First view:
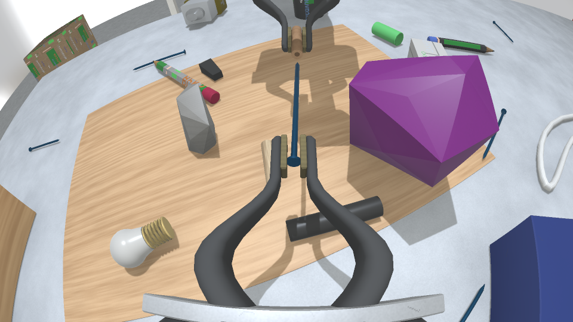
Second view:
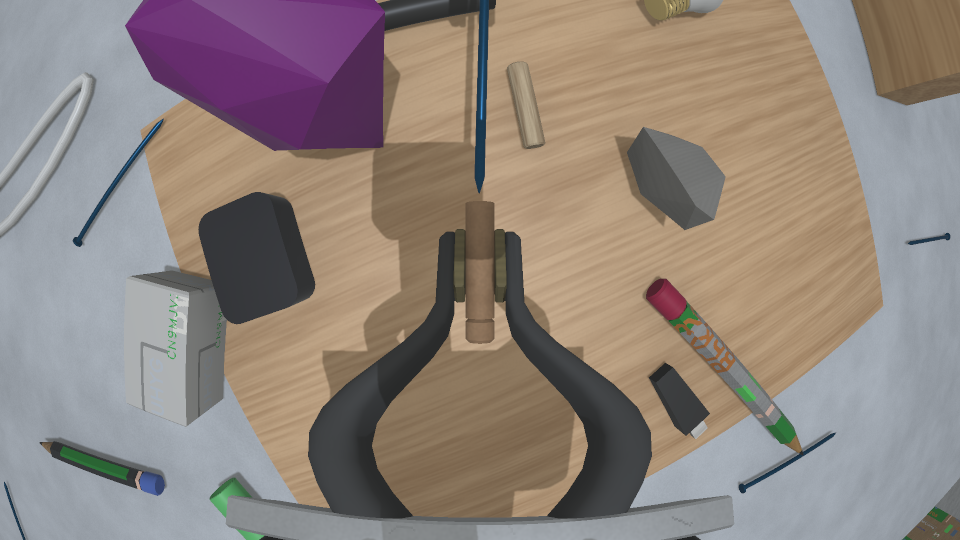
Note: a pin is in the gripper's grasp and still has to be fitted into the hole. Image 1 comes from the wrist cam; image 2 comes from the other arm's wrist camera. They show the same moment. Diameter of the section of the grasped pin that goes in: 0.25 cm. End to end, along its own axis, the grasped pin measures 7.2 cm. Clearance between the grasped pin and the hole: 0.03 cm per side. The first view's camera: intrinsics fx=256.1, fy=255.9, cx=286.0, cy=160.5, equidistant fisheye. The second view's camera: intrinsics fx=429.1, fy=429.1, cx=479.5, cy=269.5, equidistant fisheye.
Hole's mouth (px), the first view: (297, 54)
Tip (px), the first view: (297, 62)
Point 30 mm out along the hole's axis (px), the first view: (297, 88)
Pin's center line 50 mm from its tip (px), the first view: (295, 120)
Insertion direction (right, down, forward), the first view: [0.02, -0.84, 0.54]
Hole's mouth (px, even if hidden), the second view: (480, 203)
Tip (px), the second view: (479, 193)
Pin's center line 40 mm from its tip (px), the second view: (483, 37)
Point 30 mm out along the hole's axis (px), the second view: (480, 82)
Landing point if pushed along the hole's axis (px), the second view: (479, 205)
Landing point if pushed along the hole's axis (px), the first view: (297, 59)
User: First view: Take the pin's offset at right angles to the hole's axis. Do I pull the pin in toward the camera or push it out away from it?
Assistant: Pull it in toward the camera, 3.5 mm.
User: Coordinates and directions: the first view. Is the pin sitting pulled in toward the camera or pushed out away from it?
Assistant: Pushed out away from the camera, 3.5 mm.
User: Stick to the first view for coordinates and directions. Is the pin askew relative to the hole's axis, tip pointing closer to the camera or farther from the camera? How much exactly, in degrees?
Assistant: Farther, 6°
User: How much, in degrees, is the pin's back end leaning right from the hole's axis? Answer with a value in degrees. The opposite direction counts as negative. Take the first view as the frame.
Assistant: -1
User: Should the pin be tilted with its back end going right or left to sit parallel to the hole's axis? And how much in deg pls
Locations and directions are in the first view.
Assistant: Right, 1°
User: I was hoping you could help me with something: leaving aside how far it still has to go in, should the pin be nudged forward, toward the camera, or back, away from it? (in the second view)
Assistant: forward
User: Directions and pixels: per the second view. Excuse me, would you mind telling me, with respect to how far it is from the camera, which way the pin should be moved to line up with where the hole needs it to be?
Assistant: Nearer the camera
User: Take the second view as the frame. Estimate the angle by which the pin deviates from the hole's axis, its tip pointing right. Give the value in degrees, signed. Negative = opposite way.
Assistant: -1
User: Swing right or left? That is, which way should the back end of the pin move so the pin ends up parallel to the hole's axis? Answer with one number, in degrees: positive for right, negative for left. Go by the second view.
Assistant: -1
